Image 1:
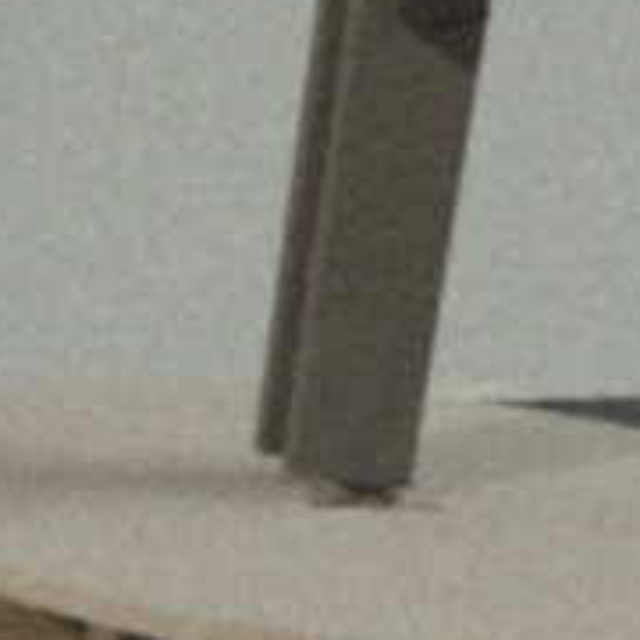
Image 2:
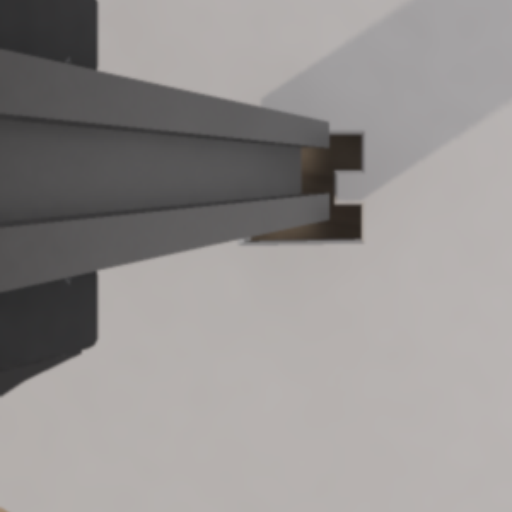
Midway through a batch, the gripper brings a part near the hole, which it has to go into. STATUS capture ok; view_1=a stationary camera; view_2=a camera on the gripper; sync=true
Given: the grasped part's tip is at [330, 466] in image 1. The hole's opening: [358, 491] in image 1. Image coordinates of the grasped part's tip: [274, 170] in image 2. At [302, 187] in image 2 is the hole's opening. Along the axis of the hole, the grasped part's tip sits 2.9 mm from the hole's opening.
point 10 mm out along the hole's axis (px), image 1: [366, 426]
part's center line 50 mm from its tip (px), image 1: [381, 133]
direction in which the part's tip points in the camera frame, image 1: [-0.15, 0.96, 0.26]
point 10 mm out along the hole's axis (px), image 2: [281, 188]
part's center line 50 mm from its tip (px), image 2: [123, 170]
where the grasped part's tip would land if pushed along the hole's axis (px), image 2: [281, 170]
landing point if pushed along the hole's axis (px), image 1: [328, 485]
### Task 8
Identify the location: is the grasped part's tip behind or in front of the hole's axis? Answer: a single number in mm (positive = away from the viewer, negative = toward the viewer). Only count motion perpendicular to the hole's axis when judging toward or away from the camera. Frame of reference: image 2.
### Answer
4
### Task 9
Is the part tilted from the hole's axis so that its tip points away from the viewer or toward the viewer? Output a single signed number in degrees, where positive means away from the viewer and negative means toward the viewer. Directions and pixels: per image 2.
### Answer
2
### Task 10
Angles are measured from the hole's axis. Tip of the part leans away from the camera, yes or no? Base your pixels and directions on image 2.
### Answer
Yes
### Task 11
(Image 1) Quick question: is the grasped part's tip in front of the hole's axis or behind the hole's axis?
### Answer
behind
